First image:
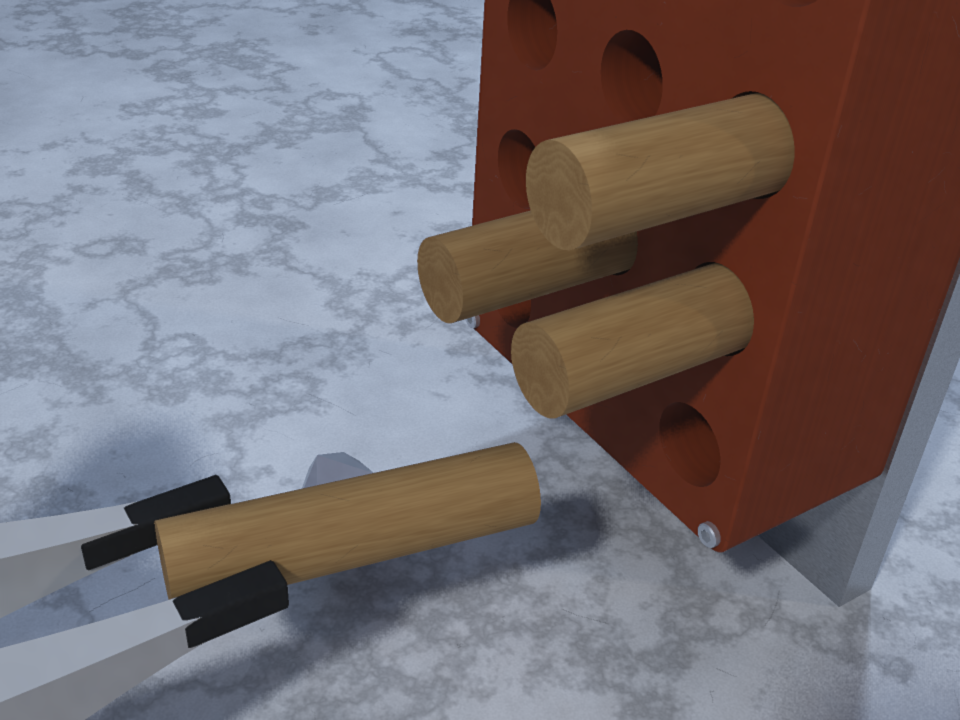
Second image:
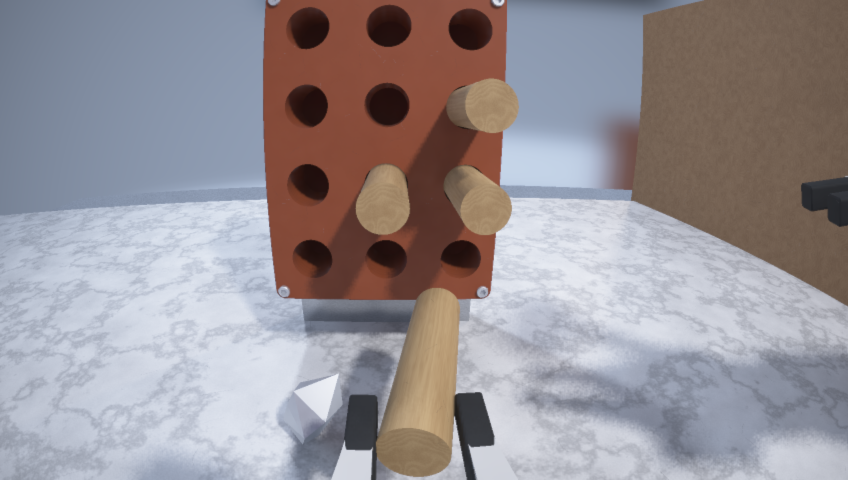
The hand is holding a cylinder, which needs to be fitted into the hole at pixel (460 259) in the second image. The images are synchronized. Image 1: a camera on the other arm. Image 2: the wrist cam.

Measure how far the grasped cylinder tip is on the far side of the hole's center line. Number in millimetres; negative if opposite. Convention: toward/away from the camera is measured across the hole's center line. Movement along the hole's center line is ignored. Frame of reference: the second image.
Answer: 3.3
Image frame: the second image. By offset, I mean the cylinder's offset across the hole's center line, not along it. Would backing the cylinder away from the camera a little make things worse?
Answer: Yes
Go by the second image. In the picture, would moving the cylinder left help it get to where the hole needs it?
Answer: No
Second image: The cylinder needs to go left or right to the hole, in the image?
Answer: Right
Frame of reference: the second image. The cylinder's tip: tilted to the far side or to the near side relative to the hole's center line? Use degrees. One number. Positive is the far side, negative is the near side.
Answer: 4
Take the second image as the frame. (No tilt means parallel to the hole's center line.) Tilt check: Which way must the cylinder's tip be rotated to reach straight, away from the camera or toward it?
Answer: The tip must be rotated 4° toward the camera.
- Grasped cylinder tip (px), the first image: (522, 483)
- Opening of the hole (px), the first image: (688, 444)
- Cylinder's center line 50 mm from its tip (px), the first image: (336, 526)
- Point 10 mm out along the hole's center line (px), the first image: (659, 456)
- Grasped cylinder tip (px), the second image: (437, 308)
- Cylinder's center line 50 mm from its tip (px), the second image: (427, 370)
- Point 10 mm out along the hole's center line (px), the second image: (463, 266)
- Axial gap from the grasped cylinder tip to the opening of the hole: 40.2 mm
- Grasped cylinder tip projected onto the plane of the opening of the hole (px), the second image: (430, 274)
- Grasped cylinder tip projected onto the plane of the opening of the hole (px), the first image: (642, 435)
